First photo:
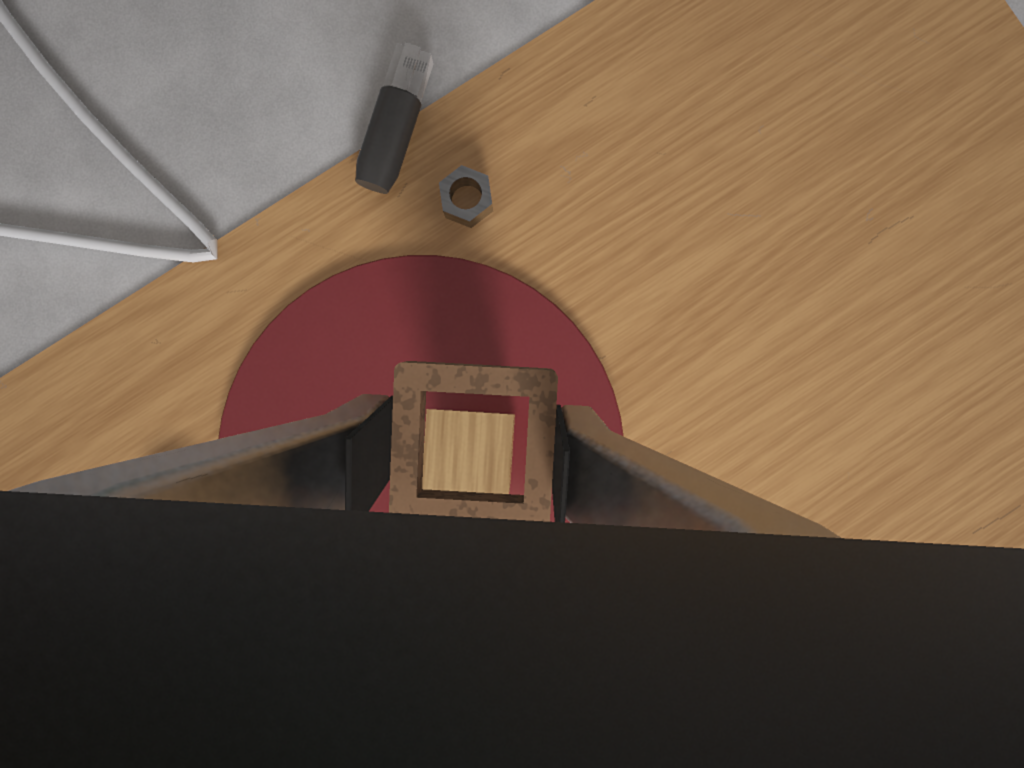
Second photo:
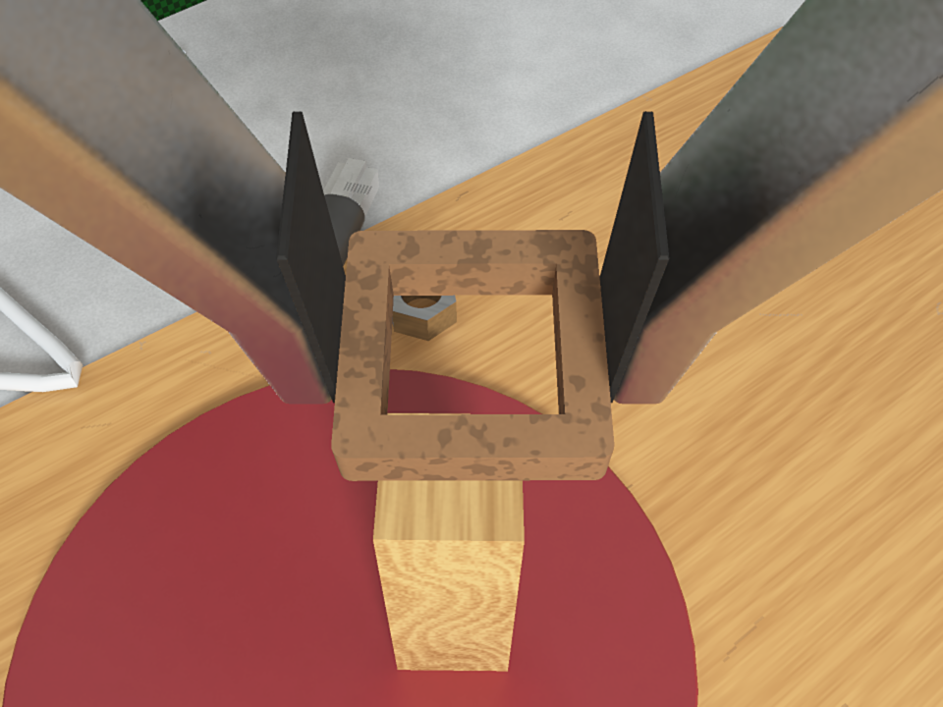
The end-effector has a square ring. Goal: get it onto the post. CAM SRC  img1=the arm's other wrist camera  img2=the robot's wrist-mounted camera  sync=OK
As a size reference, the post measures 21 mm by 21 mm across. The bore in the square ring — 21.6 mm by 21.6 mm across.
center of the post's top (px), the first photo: (467, 455)
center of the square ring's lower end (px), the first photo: (475, 441)
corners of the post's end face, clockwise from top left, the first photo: (426, 409), (513, 414), (508, 502), (420, 496)
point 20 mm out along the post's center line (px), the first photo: (460, 461)
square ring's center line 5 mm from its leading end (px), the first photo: (473, 445)
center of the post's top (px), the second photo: (450, 474)
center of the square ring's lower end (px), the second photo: (472, 364)
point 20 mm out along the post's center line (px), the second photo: (448, 397)
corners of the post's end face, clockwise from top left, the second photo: (383, 413), (520, 414), (524, 541), (373, 539)
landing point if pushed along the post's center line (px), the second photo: (471, 448)
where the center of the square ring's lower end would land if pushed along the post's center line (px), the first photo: (481, 438)

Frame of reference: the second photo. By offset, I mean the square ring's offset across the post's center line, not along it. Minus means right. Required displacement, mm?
3 mm

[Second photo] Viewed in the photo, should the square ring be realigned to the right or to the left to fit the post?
Left

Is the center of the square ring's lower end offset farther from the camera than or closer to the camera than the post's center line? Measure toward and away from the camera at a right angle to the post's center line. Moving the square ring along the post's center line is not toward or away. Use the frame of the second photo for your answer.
farther

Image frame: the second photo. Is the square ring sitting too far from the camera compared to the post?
Yes

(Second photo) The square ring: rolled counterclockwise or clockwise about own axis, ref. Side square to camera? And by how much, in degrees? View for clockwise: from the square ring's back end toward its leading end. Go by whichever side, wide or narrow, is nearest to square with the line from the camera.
clockwise, 1°

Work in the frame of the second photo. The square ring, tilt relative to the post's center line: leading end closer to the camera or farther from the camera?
farther

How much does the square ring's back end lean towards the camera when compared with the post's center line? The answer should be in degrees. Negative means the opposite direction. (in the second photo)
7
